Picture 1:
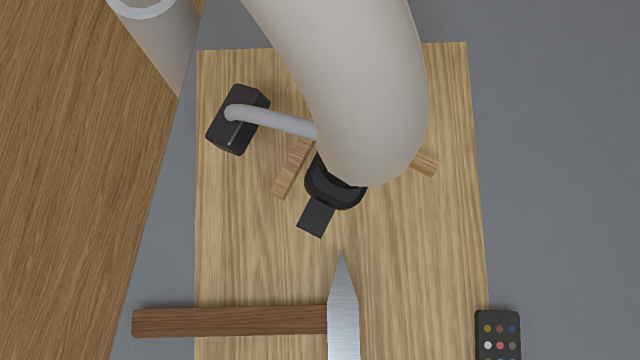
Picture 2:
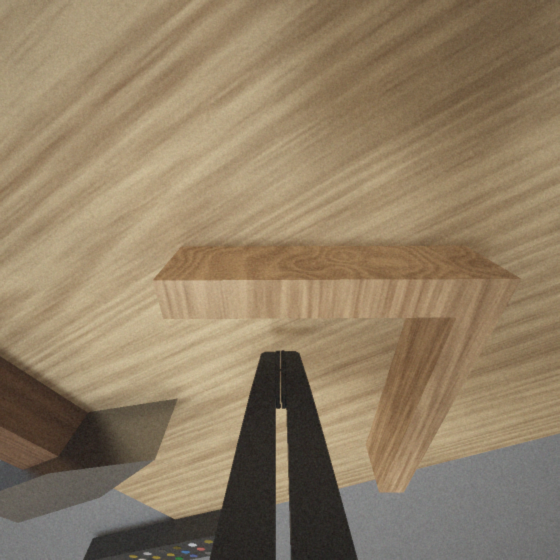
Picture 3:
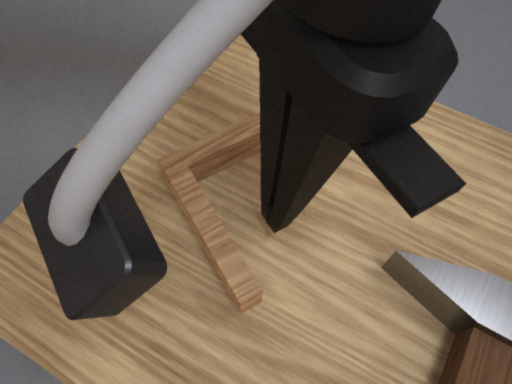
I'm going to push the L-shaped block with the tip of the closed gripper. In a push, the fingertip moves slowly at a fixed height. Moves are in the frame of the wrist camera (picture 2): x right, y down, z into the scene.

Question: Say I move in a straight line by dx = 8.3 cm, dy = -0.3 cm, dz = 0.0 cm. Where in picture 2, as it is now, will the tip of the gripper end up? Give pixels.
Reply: (474, 351)

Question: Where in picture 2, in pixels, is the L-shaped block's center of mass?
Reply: (378, 356)

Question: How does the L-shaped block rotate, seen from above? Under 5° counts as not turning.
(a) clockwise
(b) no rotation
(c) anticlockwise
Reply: b

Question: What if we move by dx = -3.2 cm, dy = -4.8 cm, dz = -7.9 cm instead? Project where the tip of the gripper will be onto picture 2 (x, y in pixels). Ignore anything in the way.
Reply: (0, 154)

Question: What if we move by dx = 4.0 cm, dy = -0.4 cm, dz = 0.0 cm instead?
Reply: (374, 348)
